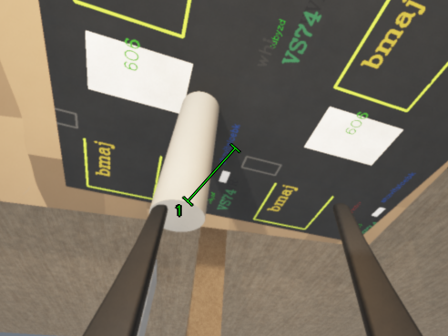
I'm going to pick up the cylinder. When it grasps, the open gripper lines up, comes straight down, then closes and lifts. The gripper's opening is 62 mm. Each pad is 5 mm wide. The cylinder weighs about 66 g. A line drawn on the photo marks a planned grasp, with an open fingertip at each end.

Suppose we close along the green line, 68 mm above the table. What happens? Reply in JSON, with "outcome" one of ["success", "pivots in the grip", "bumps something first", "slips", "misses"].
{"outcome": "slips"}
